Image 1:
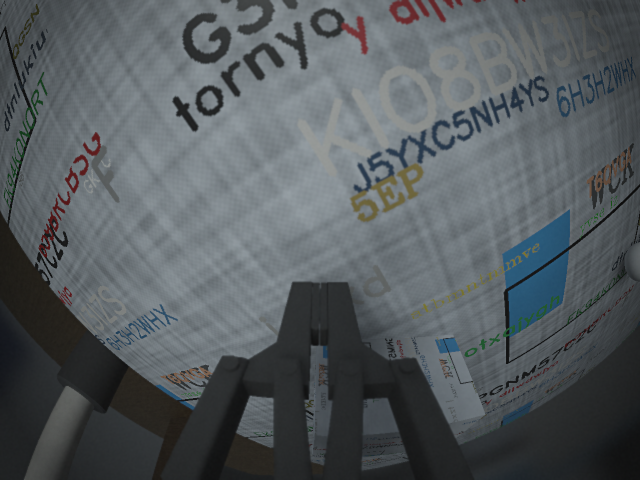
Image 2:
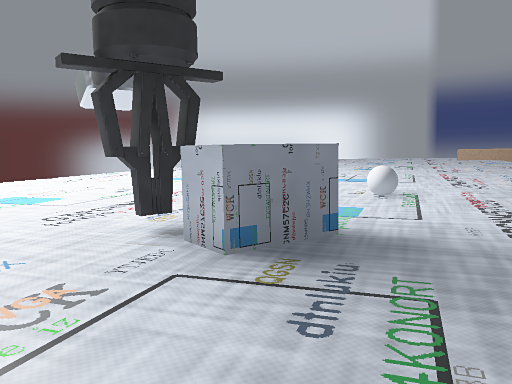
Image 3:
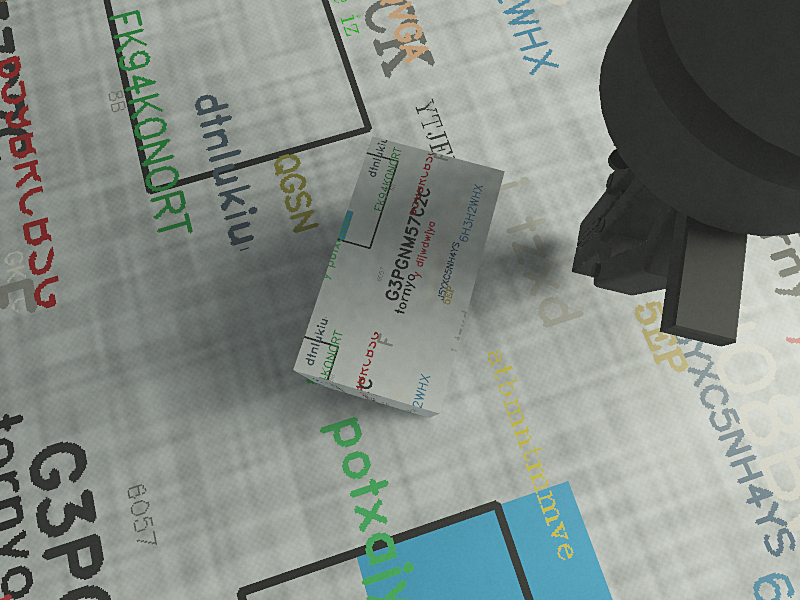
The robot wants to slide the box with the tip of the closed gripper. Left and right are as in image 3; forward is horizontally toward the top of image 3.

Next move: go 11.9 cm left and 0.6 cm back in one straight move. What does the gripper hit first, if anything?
The box
